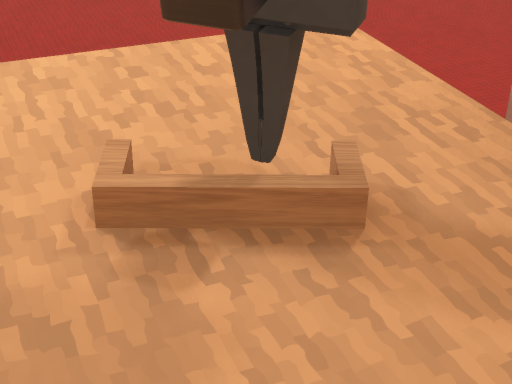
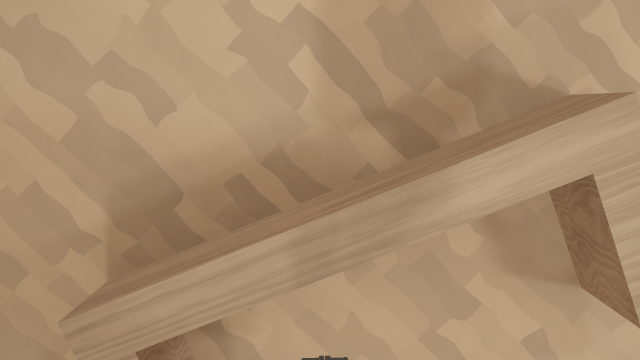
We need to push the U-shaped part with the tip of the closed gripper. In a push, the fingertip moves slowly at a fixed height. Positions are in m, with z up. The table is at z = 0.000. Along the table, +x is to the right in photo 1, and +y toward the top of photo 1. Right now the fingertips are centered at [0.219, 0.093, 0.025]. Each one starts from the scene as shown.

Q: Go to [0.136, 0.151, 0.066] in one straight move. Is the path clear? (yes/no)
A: yes

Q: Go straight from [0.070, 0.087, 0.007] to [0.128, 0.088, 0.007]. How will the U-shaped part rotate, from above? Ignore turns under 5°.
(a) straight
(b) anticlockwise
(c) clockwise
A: a

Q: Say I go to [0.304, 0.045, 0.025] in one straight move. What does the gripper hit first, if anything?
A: The U-shaped part

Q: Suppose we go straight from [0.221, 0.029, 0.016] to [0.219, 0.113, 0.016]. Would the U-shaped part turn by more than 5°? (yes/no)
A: yes

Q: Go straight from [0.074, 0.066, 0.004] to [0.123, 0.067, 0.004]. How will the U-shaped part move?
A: It slides along with almost no turn.

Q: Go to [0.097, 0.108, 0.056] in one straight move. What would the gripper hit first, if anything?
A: Nothing

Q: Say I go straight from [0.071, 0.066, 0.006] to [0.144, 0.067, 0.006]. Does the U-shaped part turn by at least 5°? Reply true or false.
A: false

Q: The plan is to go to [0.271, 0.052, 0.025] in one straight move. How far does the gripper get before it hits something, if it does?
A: About 0.034 m
